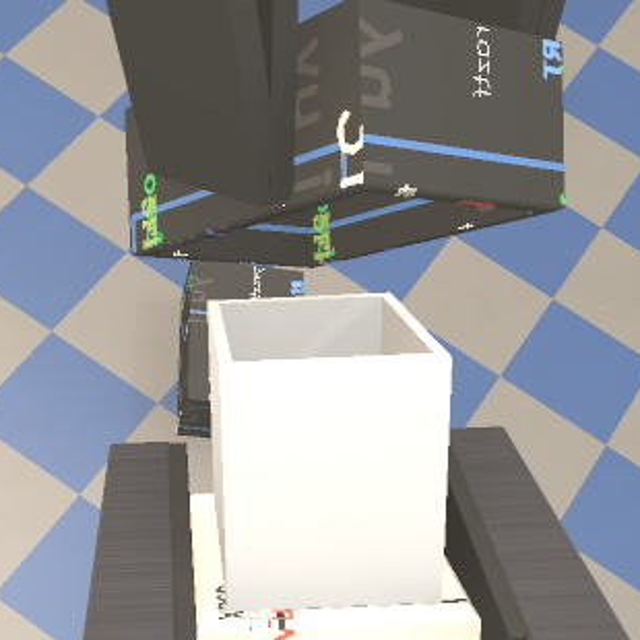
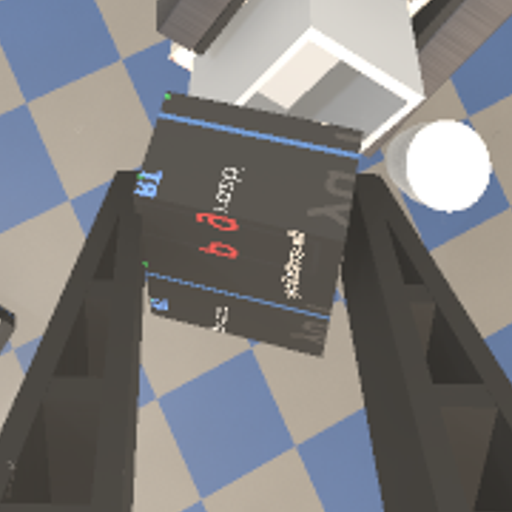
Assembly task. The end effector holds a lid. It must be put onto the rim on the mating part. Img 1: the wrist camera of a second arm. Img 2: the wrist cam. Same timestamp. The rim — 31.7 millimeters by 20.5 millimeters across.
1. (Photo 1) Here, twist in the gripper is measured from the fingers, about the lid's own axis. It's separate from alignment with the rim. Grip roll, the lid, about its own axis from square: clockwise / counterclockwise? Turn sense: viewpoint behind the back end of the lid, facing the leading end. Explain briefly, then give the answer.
Across its leading end, its midline runs from (232, 225) to (424, 242)
Square in the fingers, that would run from (228, 227) to (428, 241)
So it's rolled about 3° counterclockwise
Final answer: Counterclockwise
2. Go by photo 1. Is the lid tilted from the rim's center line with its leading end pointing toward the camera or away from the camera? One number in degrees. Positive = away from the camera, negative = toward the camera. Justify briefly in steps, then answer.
If it were straight, the lid would be seen about 82° from end-on
It's seen about 100° from end-on
Its back end leans 100 - 82 = 18° away from the camera, so its leading end points toward the camera
Final answer: -18
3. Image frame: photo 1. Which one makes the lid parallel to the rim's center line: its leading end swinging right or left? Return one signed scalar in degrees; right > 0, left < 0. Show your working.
Leading end at (333, 234)
10 mm back along its center line: (330, 134)
If it were straight, that would be at (334, 130)
The difference has a component of 3.4 px left
At about 10.12 px/mm, that's 3.4 / 10.12 = 0.3 mm
Its back end leans asin(0.3 / 10) = 2° that way, so its leading end points right
Final answer: -2
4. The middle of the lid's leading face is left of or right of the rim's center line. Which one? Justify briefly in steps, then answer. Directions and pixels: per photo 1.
Leading end at (333, 234), rim at (315, 325)
Gap along the axis ≈ 8.0 mm
Pushed straight on, it lands at (333, 313)
Its miss has a component of 18.6 px right
Scale that way ≈ 9.89 px/mm
Offset = 18.6 / 9.89 = 1.9 mm
Final answer: Right
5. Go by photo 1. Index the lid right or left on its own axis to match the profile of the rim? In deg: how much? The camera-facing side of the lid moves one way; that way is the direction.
34° left
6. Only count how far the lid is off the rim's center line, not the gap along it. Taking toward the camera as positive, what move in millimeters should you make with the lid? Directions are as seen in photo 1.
5.8 mm
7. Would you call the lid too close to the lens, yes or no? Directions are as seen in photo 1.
No
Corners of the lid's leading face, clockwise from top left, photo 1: (130, 256), (363, 186), (564, 210), (313, 268)
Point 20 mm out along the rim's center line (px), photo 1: (314, 113)
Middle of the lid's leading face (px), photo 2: (260, 181)
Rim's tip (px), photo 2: (297, 128)
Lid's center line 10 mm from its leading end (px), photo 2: (244, 244)
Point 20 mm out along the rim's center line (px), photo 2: (299, 235)
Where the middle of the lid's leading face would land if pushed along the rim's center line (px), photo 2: (261, 141)
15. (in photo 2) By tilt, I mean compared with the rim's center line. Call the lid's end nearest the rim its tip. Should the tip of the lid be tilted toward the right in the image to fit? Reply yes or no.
no
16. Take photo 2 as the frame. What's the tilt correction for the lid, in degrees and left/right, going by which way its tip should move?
11° left
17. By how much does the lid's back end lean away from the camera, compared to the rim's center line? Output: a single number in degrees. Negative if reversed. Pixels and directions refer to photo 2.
+14
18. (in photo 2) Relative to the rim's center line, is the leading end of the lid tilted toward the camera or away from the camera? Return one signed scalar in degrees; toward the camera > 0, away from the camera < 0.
+14
